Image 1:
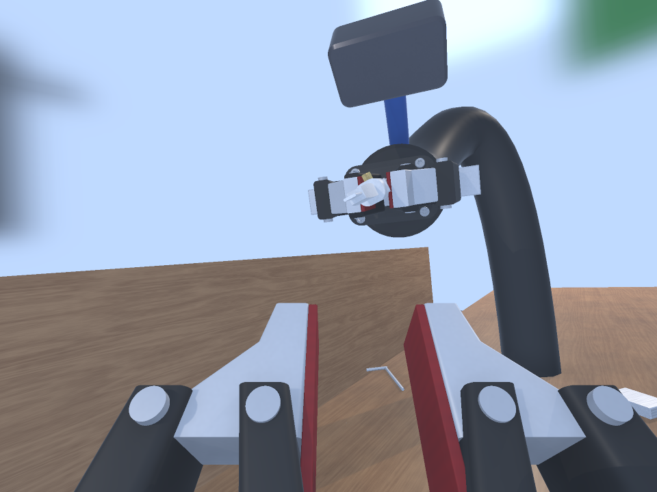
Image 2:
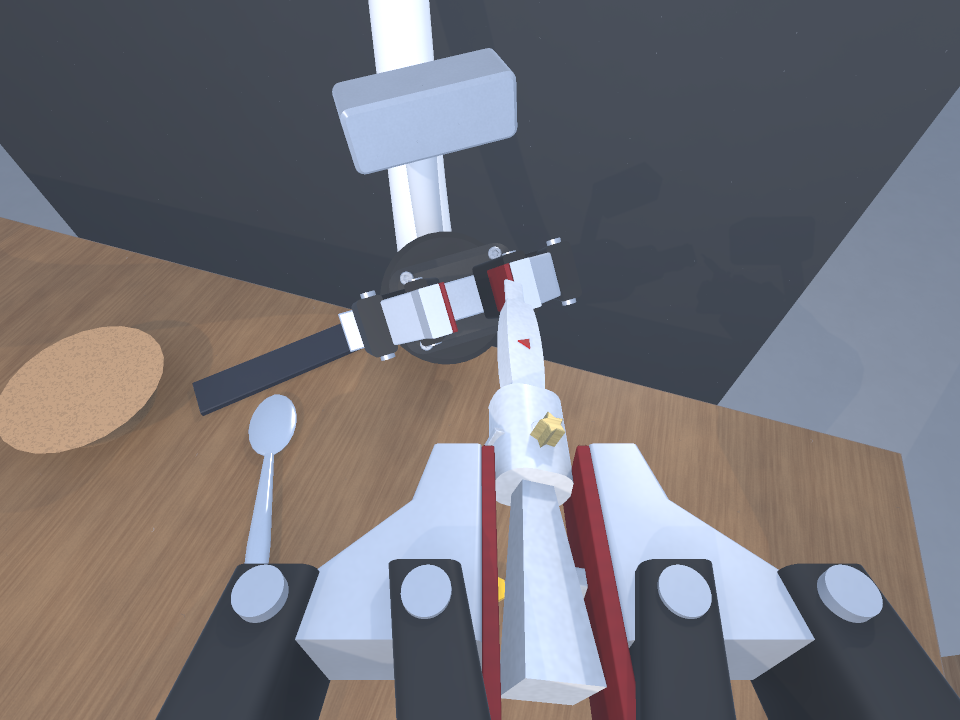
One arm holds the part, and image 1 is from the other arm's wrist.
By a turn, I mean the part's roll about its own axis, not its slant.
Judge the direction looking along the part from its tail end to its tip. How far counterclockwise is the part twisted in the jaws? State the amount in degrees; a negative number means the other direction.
-20

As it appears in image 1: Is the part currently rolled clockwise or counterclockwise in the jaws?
Counterclockwise

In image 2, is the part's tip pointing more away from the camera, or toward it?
Away
